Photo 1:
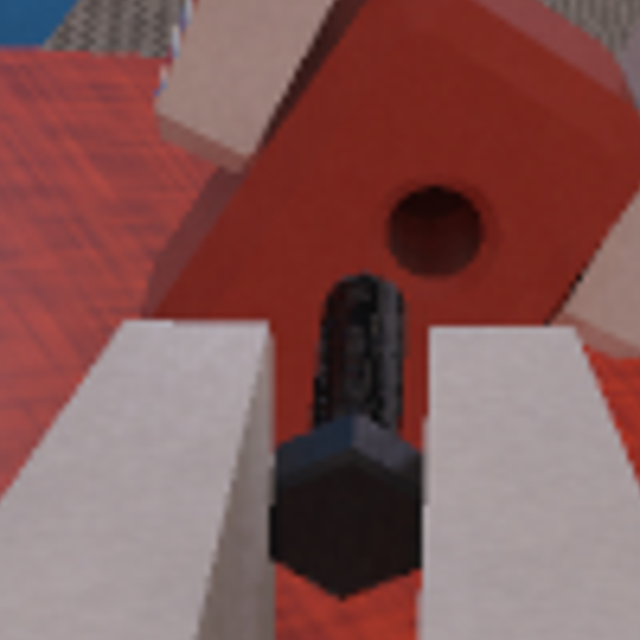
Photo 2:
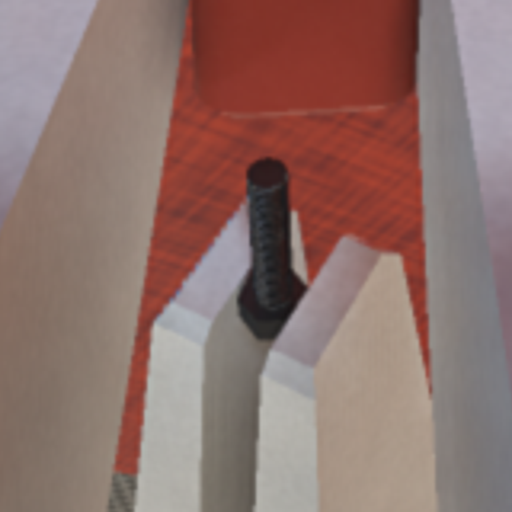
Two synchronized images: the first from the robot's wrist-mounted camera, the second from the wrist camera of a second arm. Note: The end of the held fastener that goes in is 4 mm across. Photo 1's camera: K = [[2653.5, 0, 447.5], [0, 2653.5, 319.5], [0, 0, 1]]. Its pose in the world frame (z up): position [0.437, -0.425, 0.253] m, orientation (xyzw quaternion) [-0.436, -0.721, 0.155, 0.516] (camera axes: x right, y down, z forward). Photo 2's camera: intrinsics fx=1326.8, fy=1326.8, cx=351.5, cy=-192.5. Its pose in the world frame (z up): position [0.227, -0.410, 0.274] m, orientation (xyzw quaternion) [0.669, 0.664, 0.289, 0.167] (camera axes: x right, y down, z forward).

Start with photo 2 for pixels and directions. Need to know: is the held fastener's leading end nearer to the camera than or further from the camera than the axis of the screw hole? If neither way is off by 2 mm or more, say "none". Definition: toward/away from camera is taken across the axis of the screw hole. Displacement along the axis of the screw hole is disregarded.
none
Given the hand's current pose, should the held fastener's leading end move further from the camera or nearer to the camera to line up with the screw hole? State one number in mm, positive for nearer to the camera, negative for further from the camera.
+1.1
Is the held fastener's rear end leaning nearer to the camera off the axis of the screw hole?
no
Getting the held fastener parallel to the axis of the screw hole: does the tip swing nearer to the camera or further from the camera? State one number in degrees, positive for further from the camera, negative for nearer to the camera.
+7
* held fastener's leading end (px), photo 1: [365, 309]
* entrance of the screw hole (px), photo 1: [435, 237]
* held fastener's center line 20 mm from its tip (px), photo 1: [347, 523]
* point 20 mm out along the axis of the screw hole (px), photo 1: [450, 366]
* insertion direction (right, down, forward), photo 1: [-0.04, -0.32, 0.95]
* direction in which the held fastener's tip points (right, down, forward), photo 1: [0.01, -0.43, 0.90]
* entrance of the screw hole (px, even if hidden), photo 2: [309, 45]
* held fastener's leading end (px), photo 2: [267, 172]
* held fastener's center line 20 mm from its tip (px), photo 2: [274, 311]
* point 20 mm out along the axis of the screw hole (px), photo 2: [309, 224]
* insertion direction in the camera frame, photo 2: [0.01, -0.90, -0.44]
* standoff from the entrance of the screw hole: 14.8 mm
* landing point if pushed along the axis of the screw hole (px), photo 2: [265, 39]
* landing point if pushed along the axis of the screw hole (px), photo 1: [362, 219]
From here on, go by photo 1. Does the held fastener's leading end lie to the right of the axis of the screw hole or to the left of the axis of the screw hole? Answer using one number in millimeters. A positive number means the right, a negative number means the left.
-3.7
